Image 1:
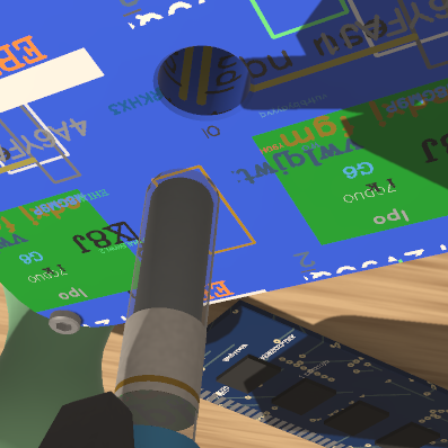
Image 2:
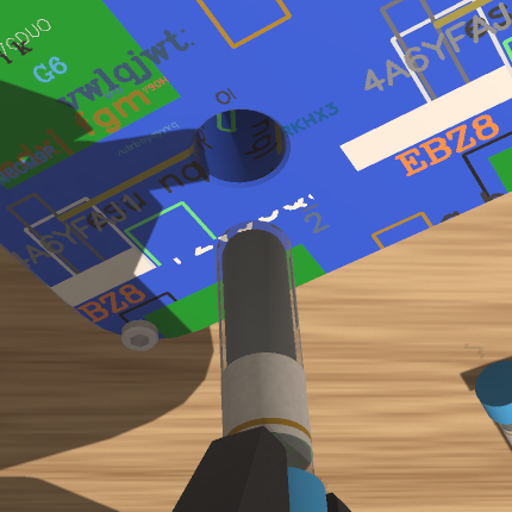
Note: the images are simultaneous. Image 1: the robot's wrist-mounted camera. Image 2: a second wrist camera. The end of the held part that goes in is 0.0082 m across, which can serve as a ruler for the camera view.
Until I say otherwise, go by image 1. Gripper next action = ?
It's lined up and straight, so guide it straight in.
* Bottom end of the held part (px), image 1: (183, 191)
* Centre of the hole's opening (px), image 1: (203, 84)
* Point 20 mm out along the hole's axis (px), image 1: (187, 214)
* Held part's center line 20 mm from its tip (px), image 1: (163, 342)
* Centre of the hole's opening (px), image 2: (239, 149)
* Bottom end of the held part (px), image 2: (253, 245)
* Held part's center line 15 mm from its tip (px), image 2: (260, 350)
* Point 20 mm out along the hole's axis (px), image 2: (247, 271)
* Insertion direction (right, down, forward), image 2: [-0.06, -0.77, 0.63]
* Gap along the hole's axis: 16 mm
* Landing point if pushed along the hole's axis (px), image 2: (246, 146)
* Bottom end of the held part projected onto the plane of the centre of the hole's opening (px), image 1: (196, 86)
